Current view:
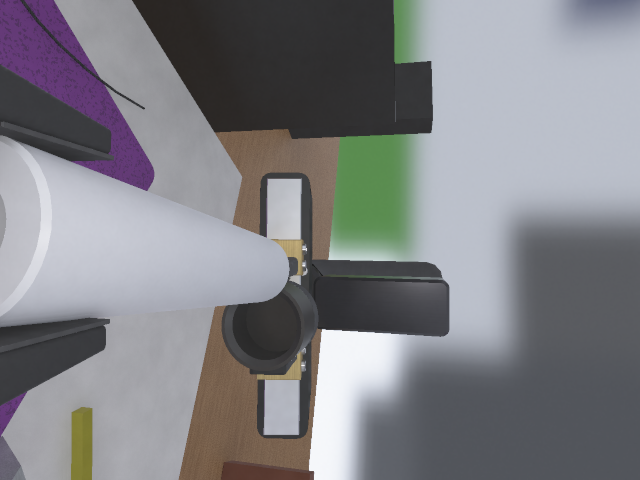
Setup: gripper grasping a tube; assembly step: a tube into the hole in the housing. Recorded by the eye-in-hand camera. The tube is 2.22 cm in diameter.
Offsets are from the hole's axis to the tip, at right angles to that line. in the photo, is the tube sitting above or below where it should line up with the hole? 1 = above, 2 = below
1

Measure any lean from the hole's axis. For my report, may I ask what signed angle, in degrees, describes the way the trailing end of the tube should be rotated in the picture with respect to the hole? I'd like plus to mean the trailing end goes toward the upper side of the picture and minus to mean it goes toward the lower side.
-4°

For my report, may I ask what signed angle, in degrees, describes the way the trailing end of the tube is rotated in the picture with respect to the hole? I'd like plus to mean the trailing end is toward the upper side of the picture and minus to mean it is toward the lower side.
+4°

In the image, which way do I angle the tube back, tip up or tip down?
Tip up
